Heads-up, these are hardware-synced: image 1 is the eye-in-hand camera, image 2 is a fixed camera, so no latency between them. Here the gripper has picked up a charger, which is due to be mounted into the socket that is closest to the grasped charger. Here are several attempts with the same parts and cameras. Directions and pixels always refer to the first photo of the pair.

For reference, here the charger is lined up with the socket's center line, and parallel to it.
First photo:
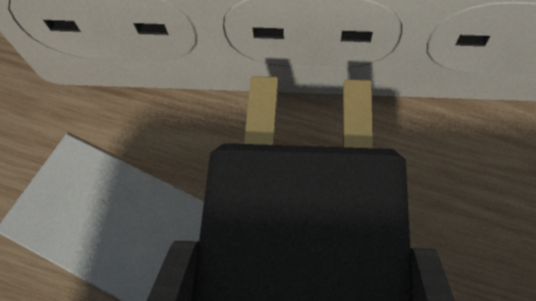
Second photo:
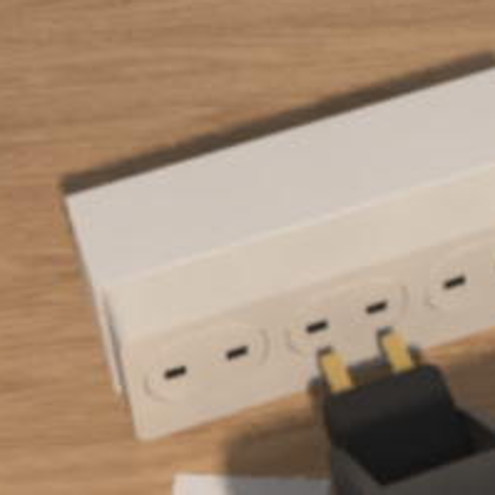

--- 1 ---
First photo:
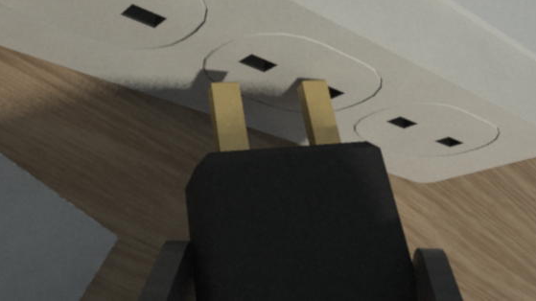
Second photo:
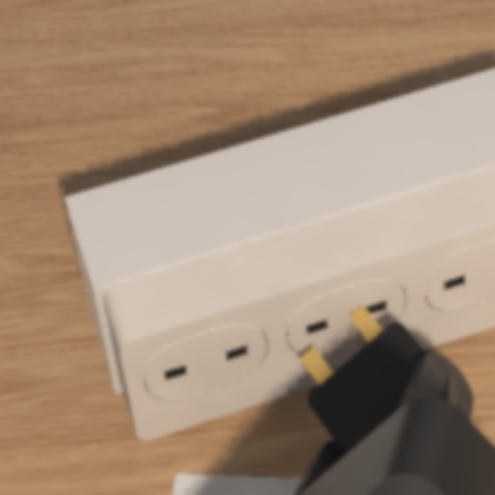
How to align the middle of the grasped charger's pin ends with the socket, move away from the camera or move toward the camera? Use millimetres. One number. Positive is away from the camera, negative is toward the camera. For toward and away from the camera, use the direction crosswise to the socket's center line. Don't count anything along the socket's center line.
2.7
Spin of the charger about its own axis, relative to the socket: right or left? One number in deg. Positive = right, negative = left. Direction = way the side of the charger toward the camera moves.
-21
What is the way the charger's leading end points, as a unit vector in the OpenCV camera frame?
[-0.21, -0.85, 0.49]
